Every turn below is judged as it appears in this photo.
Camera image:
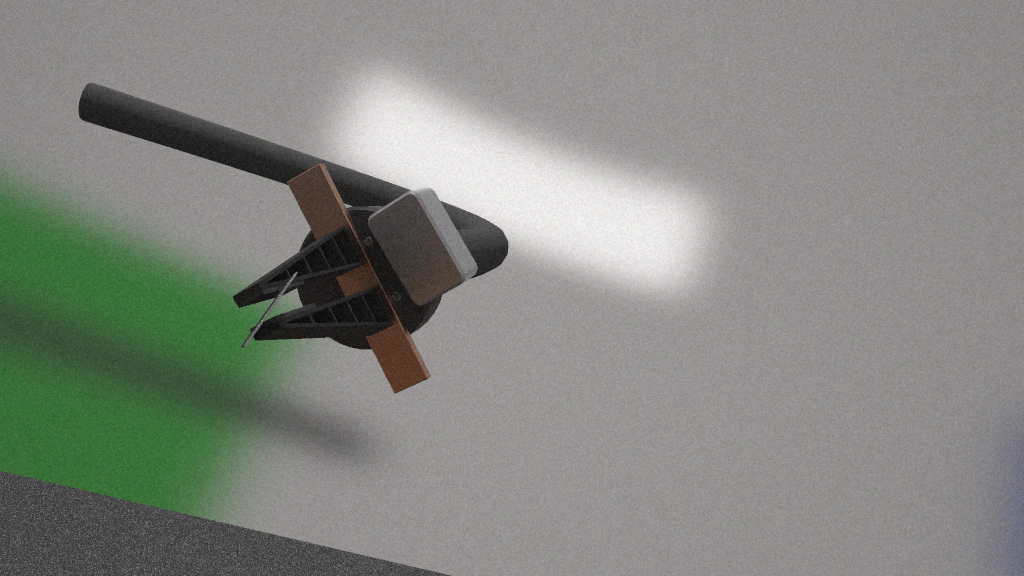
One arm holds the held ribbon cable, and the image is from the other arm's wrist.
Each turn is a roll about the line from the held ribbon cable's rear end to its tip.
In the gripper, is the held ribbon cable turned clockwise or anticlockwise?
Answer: Anticlockwise

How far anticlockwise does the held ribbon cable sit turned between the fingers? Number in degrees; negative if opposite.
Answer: +32

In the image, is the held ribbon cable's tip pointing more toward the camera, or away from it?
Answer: Toward
